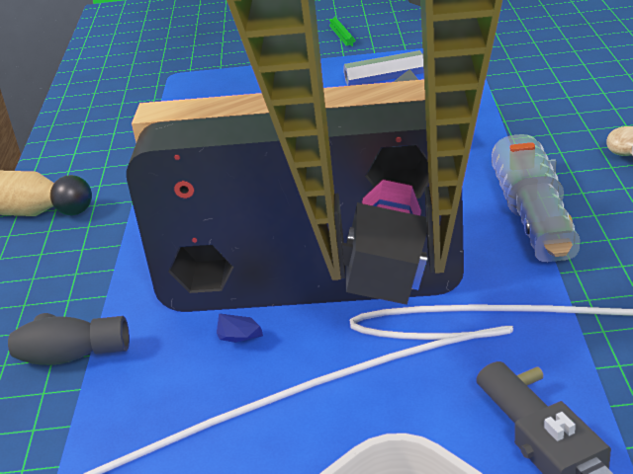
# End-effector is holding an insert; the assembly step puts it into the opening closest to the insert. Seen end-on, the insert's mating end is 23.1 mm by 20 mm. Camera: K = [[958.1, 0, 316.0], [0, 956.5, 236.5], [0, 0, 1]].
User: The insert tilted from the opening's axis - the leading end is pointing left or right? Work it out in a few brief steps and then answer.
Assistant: Leading end at (392, 202)
30 mm back along its center line: (386, 247)
If it were straight, that would be at (395, 246)
The difference has a component of 9.7 px left
At about 2.73 px/mm, that's 9.7 / 2.73 = 3.6 mm
Its tail end leans asin(3.6 / 30) = 7° that way, so its leading end points right
=> Right

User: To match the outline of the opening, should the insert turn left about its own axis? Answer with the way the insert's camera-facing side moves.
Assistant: Yes

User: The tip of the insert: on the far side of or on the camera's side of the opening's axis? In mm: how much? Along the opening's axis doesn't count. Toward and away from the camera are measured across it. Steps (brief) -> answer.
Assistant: Leading end at (392, 202), opening at (400, 173)
Gap along the axis ≈ 9.8 mm
Pushed straight in, it lands at (391, 189)
Its miss has a component of 15.6 px away from the camera
Scale that way ≈ 2.15 px/mm
Offset = 15.6 / 2.15 = 7.3 mm
=> Far side, 7.3 mm

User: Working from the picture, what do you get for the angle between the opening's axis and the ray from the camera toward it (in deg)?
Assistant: 30°

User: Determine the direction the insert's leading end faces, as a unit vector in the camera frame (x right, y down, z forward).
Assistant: [0.14, -0.58, 0.80]
